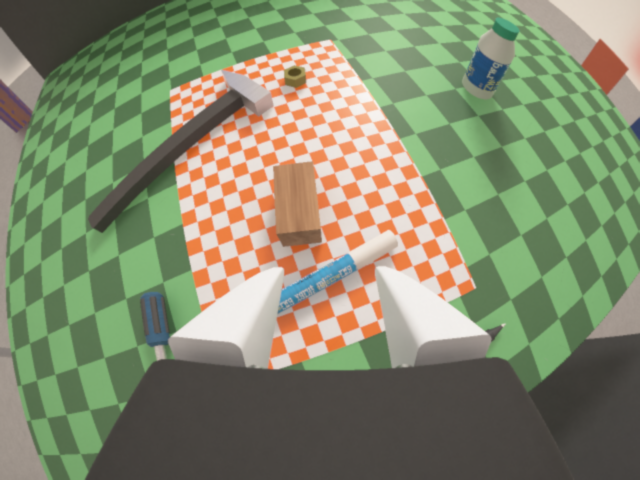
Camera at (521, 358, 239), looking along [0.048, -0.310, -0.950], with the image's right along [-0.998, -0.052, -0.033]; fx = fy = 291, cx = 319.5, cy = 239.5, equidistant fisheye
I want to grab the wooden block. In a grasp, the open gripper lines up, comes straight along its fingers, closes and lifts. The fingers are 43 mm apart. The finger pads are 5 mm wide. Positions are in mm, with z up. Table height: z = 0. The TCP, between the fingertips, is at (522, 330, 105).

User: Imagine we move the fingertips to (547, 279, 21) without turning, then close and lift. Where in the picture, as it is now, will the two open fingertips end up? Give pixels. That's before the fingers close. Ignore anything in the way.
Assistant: (274, 229) and (328, 228)

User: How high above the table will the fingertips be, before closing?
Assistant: 21 mm

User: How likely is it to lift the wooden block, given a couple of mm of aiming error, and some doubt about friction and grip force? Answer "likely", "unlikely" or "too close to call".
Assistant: likely

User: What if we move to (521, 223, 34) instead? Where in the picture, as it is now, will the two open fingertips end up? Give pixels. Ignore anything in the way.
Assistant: (310, 162) and (362, 162)

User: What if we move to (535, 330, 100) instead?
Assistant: (260, 272) and (348, 272)

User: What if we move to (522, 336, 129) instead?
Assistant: (273, 274) and (384, 273)
